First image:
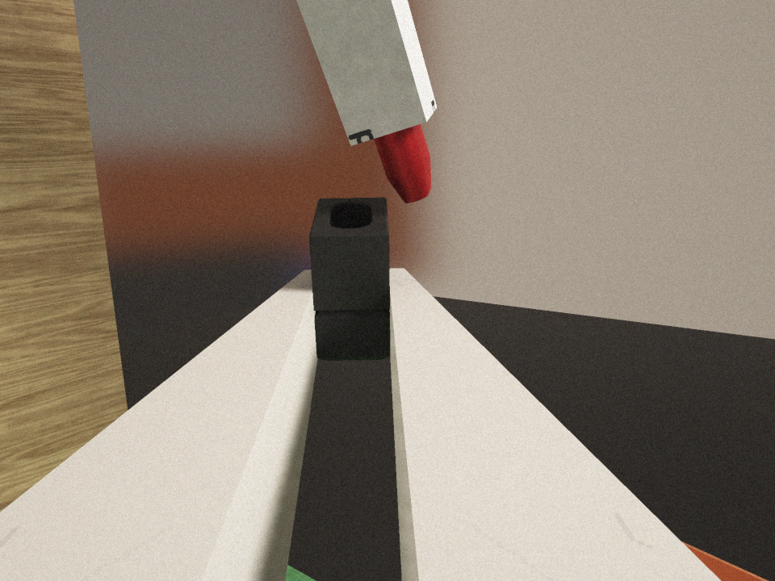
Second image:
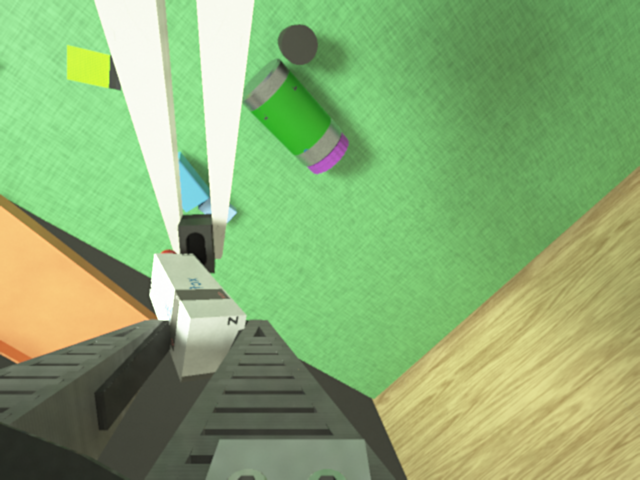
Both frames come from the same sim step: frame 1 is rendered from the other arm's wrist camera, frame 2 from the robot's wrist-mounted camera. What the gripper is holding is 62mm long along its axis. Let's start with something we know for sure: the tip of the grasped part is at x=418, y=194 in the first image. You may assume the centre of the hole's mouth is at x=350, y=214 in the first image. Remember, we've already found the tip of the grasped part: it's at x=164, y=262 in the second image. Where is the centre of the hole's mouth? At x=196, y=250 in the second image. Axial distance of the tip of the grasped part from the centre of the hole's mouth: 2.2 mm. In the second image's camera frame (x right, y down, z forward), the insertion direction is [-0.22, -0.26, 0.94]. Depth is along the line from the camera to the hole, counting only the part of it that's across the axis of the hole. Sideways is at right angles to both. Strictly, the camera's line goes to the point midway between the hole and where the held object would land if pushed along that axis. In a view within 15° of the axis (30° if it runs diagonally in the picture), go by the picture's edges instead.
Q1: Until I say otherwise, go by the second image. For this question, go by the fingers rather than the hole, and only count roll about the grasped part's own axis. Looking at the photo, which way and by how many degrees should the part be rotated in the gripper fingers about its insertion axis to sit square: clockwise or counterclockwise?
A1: counterclockwise, 13.6°

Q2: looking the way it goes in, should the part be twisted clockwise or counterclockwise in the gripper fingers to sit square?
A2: counterclockwise

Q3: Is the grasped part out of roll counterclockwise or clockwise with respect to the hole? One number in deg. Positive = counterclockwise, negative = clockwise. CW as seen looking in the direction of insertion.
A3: -11.1

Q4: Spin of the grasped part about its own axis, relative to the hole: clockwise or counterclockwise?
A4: Clockwise

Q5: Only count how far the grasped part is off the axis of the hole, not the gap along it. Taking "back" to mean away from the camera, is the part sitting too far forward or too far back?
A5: too far back

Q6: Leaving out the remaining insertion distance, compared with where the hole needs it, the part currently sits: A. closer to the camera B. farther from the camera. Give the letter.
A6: B
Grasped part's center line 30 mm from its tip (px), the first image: x=361, y=17
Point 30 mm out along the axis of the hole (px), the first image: x=344, y=24
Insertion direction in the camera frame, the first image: [0.01, 0.91, 0.42]
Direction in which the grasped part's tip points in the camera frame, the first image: [0.32, 0.89, 0.33]
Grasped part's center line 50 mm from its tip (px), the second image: x=200, y=324
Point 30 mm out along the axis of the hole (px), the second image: x=190, y=277
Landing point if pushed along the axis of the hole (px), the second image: x=165, y=260
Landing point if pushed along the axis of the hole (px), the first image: x=418, y=207

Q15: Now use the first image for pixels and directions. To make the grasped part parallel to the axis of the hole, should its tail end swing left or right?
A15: Right

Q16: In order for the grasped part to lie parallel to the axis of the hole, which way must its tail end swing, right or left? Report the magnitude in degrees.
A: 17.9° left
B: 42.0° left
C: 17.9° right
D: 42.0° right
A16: C
